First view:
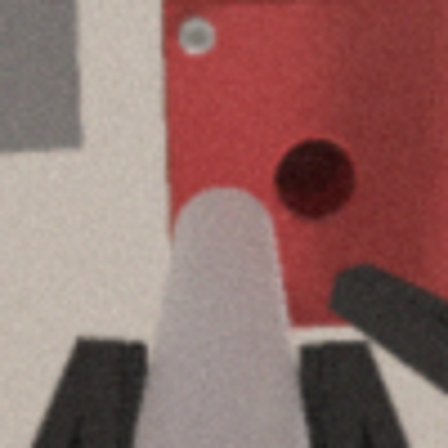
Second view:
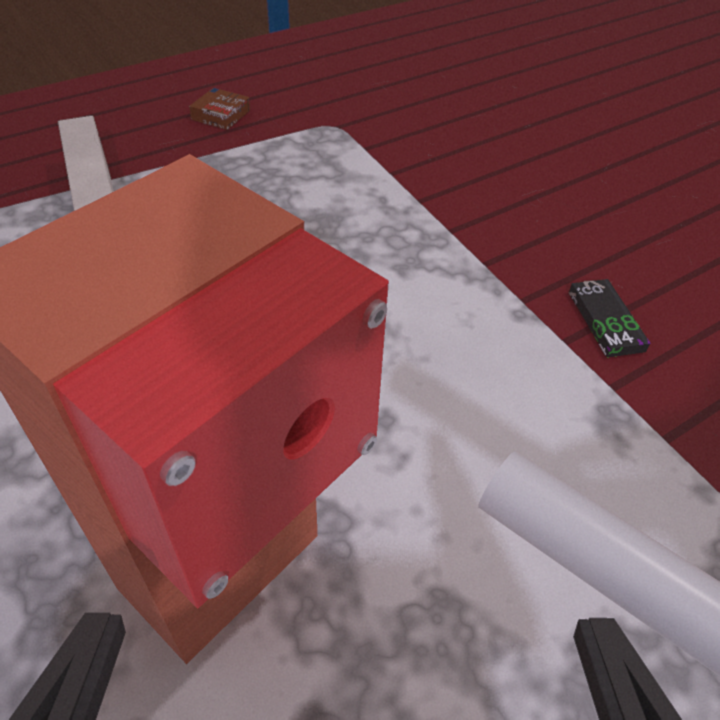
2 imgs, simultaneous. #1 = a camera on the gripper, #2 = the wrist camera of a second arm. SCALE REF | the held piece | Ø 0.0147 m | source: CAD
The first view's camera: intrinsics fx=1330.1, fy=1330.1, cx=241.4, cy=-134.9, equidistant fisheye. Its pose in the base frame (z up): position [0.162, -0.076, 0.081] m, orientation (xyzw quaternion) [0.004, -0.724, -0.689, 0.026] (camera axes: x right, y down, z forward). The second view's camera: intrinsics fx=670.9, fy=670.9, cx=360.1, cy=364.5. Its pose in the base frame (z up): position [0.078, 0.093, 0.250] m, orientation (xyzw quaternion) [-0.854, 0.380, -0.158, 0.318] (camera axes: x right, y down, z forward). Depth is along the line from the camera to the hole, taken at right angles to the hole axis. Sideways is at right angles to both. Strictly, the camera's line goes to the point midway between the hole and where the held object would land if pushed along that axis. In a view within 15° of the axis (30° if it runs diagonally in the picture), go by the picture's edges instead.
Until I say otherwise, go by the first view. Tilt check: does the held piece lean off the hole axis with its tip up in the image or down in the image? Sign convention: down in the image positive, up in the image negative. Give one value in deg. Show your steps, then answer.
Tip at [223, 235]
50 mm back along its center line: [222, 327]
If it were straight, that would be at [236, 334]
The difference has a component of 6.5 px up in the image
At about 8.35 px/mm, that's 6.5 / 8.35 = 0.8 mm
Its back end leans asin(0.8 / 50) = 1° that way, so its tip points down in the image
Answer: 1
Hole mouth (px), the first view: [315, 179]
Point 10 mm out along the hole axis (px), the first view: [321, 190]
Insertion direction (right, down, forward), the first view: [-0.04, 0.05, 1.00]
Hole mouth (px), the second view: [309, 429]
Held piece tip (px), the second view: [497, 479]
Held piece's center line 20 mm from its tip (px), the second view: [581, 535]
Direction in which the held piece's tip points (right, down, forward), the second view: [-0.77, -0.50, 0.40]
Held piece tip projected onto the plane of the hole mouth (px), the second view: [360, 384]
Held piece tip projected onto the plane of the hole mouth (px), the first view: [217, 185]

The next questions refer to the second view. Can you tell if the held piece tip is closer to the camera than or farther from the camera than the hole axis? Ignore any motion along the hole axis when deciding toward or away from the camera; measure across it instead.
Farther

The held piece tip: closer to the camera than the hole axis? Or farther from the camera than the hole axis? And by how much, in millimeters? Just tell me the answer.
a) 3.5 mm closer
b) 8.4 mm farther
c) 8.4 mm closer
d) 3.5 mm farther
b
